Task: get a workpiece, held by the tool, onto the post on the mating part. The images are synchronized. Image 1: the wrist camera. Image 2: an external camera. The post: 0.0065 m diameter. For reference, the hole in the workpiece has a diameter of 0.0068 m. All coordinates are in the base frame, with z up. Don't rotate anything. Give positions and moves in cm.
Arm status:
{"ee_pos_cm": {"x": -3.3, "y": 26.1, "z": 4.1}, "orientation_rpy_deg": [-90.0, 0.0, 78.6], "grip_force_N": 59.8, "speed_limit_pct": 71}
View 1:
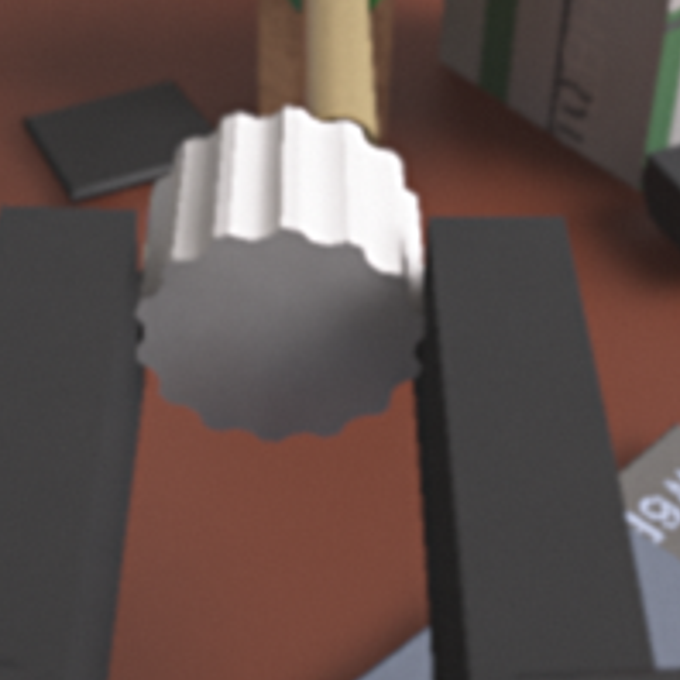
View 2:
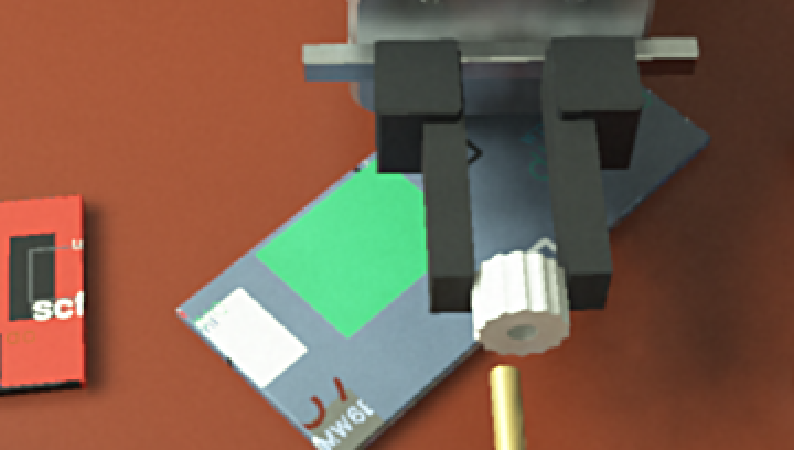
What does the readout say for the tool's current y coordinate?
26.1
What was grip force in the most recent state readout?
59.8 N
